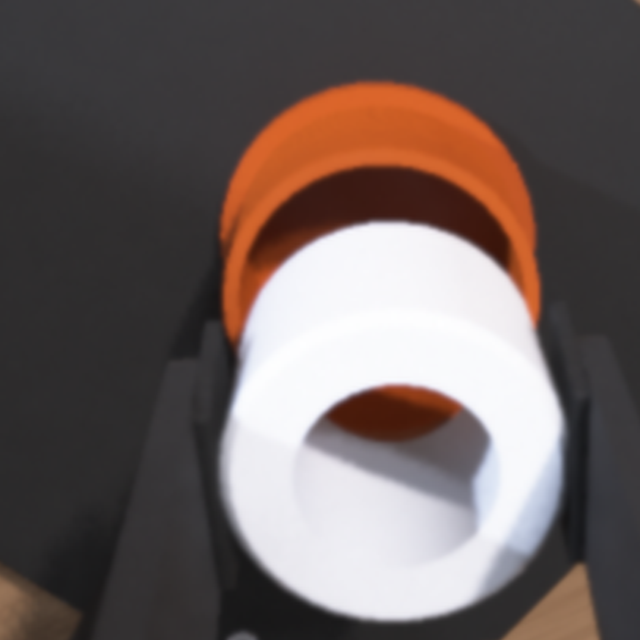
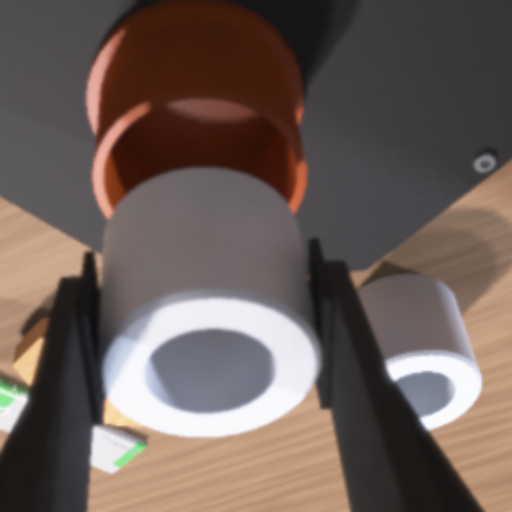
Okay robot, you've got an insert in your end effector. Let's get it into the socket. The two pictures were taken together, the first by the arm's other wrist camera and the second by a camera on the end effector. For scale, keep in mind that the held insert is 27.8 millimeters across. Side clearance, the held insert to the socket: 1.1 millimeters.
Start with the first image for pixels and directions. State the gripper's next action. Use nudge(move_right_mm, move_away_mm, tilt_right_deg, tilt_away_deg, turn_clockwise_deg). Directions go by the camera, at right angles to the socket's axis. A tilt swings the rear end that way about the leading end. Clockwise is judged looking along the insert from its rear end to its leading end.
nudge(-0.4, -0.5, 0, 0, 0)
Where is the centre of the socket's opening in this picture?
(383, 303)
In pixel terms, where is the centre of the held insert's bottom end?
(390, 364)
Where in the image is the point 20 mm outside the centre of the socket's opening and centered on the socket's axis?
(387, 378)
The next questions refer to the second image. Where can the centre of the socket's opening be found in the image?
(201, 181)
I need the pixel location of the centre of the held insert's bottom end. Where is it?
(202, 246)
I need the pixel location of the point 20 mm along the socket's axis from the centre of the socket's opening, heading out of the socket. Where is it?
(206, 270)
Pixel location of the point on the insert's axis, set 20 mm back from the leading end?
(209, 352)
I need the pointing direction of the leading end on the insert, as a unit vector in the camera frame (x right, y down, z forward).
[-0.09, -0.70, 0.71]
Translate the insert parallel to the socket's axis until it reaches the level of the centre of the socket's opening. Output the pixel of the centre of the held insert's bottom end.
(198, 179)
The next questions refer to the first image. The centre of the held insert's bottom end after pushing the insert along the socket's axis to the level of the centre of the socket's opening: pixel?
(386, 307)
